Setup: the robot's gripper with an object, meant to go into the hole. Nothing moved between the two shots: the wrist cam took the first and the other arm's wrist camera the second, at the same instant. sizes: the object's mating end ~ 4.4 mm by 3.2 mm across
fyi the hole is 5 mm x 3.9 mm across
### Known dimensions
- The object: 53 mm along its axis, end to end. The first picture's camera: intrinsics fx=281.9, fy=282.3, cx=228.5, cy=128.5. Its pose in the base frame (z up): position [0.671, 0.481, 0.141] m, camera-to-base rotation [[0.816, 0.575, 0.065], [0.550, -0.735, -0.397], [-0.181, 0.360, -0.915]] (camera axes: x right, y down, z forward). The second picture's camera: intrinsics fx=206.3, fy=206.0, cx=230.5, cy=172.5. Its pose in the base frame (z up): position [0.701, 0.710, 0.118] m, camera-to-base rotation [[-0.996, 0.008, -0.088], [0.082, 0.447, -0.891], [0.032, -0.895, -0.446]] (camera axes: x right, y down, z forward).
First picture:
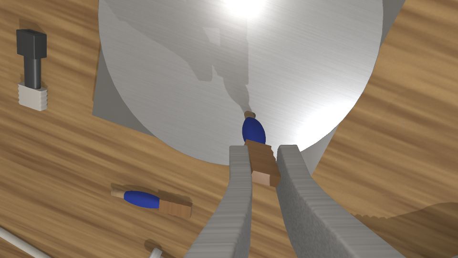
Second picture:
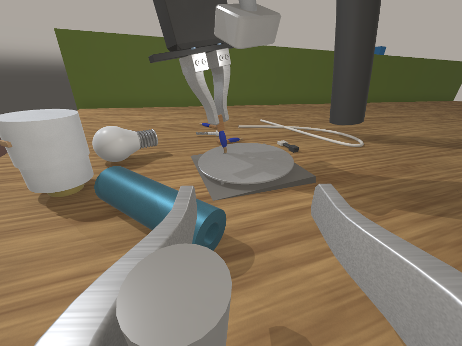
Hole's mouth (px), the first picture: (250, 115)
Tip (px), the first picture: (248, 114)
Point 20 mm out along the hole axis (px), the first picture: (248, 131)
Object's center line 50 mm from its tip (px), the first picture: (263, 173)
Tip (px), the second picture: (225, 152)
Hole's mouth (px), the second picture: (224, 153)
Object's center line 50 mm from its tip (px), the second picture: (218, 117)
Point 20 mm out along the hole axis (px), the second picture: (224, 139)
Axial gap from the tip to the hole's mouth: 1.5 mm
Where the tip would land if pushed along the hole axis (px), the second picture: (225, 153)
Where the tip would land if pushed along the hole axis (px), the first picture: (248, 113)

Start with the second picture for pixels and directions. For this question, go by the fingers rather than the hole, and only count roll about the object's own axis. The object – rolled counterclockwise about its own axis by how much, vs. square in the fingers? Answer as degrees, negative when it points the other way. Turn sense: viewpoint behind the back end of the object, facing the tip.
-18

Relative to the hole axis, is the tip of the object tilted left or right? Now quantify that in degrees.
Right, 8°

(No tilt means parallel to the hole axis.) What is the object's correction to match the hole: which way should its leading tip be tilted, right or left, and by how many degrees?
Left, 8 degrees

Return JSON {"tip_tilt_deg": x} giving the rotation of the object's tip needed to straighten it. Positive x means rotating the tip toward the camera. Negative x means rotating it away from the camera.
{"tip_tilt_deg": 3}

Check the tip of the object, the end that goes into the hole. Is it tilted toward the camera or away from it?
Away from it

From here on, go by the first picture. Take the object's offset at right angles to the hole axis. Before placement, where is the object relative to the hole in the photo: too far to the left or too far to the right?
It's too far to the left.

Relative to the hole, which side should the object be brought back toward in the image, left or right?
Right
